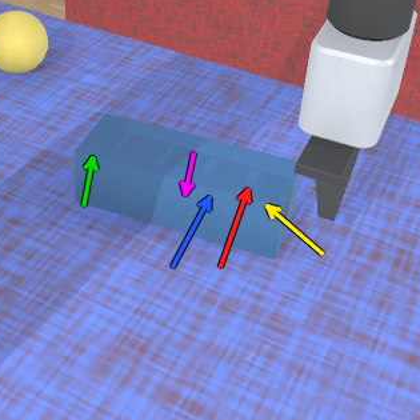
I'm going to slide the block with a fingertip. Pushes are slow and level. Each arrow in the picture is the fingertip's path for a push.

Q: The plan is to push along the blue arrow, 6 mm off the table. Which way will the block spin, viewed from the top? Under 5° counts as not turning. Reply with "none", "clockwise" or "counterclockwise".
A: counterclockwise
